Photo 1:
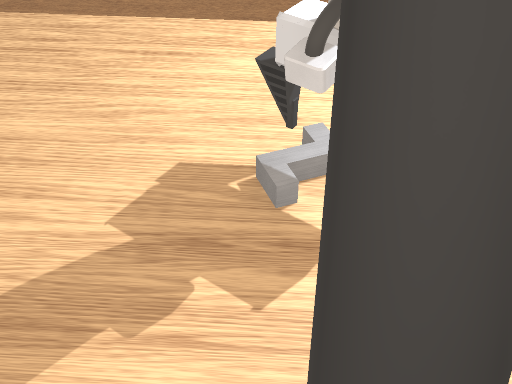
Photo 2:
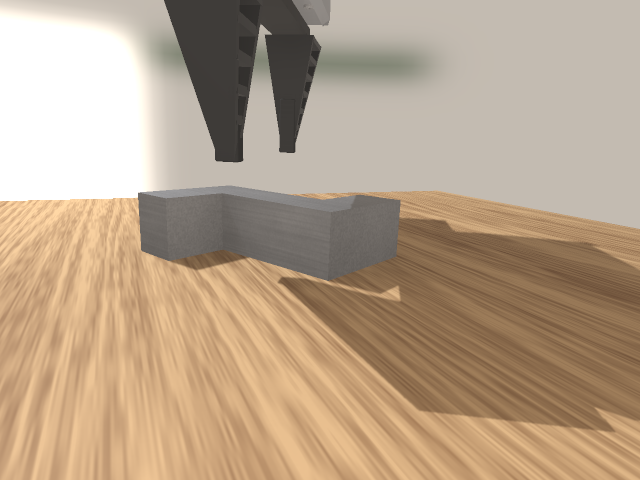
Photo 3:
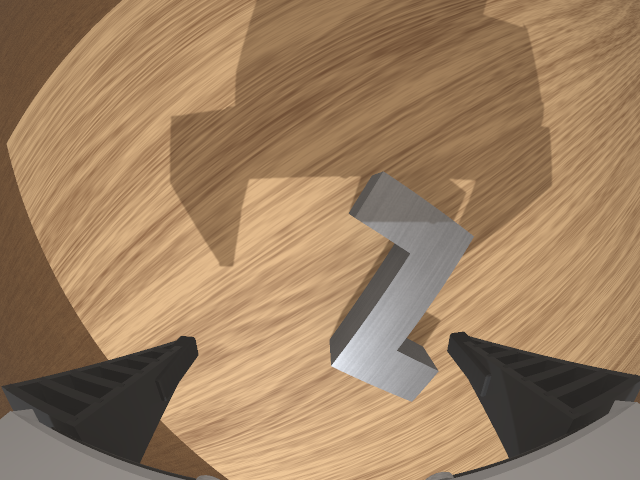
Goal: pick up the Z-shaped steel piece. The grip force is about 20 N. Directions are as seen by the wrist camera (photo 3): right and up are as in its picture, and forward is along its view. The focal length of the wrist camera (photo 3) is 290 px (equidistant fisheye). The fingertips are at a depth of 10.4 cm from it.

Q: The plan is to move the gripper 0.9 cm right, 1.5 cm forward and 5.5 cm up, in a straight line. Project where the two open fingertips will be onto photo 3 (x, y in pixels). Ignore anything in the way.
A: (225, 211) and (455, 208)

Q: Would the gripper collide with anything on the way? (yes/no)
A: yes

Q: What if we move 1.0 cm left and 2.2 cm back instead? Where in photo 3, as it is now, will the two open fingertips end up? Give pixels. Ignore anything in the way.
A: (148, 363) and (447, 367)

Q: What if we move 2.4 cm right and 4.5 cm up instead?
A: (250, 235) and (501, 232)

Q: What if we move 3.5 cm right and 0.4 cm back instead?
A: (280, 356) and (519, 335)

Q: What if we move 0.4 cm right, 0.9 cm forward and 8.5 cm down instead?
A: (235, 479) and (423, 474)
